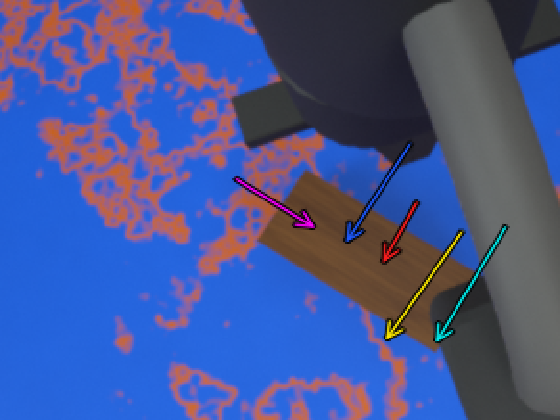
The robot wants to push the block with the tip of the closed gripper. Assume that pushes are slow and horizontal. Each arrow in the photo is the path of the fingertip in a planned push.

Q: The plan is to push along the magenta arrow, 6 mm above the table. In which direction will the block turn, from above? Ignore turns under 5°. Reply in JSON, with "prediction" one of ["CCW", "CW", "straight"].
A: {"prediction": "straight"}
